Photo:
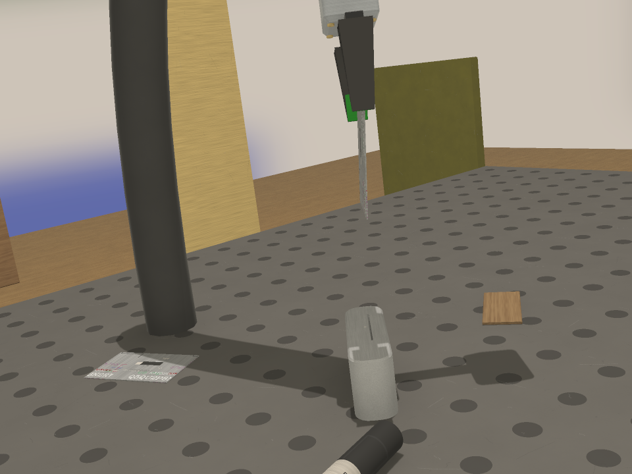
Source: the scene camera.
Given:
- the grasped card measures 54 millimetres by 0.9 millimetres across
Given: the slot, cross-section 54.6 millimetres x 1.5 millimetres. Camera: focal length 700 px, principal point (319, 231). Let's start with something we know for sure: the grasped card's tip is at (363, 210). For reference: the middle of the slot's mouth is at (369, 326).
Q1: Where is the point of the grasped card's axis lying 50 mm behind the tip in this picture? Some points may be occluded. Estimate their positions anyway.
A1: (361, 142)
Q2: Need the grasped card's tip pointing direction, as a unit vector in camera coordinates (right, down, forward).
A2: [0.05, 0.96, 0.27]
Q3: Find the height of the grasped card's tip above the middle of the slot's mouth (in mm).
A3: 90.0 mm
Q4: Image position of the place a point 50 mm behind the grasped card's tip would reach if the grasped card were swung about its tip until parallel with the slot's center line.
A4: (356, 142)
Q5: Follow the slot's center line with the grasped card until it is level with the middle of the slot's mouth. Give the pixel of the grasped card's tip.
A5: (376, 324)
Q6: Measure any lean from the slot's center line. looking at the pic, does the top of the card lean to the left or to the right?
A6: right
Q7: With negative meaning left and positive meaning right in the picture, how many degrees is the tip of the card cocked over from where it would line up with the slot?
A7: -4.4°
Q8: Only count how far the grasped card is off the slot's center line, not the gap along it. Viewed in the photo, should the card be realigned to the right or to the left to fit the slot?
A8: Left
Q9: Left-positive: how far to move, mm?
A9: 5.2 mm
